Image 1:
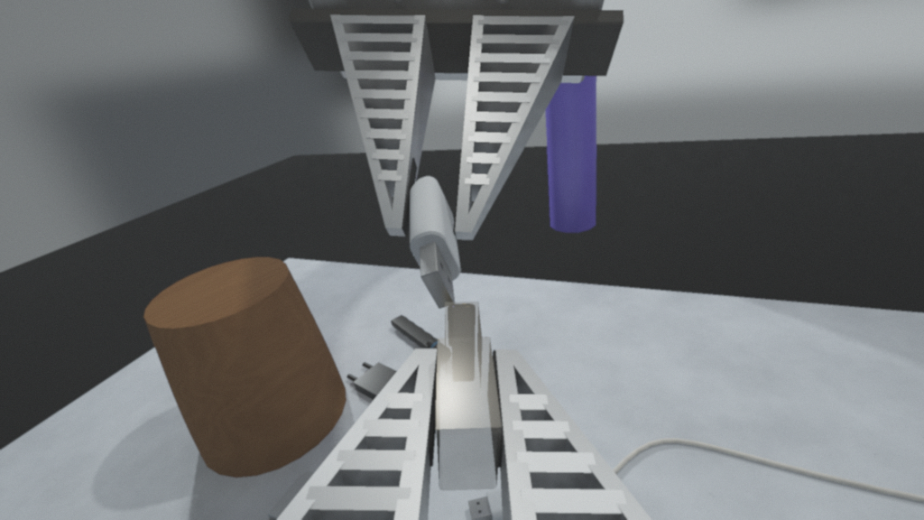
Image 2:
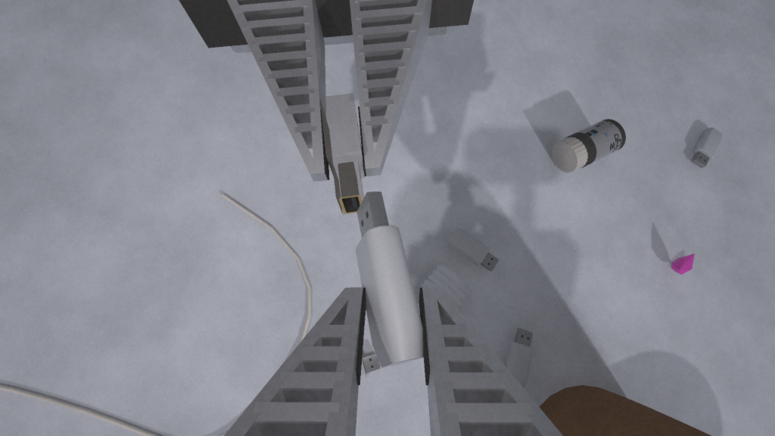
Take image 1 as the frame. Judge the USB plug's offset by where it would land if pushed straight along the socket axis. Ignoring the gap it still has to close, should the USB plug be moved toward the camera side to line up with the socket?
No
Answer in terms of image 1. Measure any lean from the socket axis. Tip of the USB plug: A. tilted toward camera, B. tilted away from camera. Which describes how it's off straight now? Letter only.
B
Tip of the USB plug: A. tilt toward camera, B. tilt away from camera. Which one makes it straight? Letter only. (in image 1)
A
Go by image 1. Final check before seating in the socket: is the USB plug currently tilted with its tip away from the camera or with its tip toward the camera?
It is tilted with its tip 5.1° away from the camera.
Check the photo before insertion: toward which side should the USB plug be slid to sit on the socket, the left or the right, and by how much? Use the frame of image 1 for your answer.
The right, 5.5 mm
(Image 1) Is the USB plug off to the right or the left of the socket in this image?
The left
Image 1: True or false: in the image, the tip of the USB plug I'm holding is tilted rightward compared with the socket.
True
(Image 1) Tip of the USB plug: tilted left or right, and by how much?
Right by 3.3°
